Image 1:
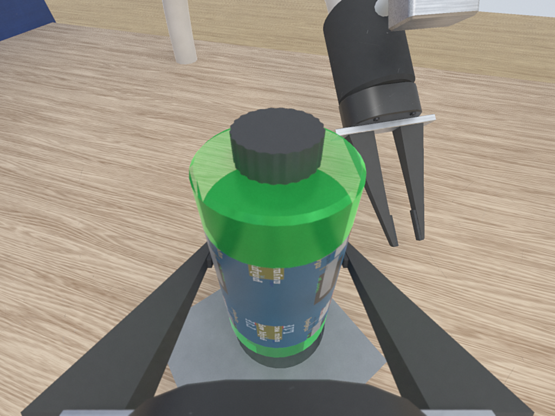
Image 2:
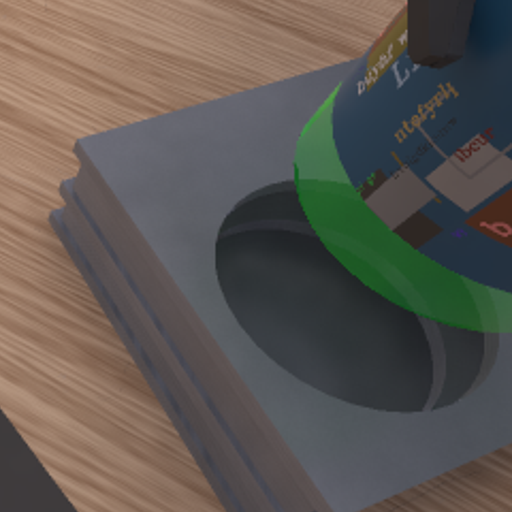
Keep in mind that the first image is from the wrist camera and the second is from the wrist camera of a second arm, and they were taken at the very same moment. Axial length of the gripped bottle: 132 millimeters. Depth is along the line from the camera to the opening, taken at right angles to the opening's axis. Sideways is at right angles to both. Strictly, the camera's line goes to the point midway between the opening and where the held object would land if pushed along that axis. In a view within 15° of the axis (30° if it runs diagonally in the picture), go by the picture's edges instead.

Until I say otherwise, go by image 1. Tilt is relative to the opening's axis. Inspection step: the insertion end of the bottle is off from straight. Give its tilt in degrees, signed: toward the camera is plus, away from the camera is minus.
5°
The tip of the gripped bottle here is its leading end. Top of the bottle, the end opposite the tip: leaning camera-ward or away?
Away
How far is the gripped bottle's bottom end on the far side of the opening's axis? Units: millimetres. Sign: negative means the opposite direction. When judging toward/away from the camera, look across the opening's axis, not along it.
-4
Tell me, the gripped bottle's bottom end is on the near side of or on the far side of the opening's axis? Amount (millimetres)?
4 mm to the near side
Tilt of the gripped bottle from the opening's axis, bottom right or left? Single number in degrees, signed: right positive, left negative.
0
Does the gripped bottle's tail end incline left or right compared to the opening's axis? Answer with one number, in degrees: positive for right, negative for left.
0
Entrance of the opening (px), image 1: (279, 316)
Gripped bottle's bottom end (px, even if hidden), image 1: (277, 306)
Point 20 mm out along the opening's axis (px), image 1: (279, 307)
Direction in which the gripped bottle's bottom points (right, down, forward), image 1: [0.00, 0.72, 0.70]
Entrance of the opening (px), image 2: (352, 284)
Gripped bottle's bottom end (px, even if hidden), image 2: (439, 201)
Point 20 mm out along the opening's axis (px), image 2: (400, 241)
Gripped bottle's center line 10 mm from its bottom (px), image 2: (471, 176)
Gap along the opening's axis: 32 mm
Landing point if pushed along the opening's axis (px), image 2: (357, 274)
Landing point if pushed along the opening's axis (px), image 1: (277, 321)
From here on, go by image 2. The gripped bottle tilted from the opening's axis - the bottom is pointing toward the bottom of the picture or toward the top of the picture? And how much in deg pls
3 degrees up
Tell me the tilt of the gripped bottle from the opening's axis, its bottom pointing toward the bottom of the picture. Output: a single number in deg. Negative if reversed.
-3
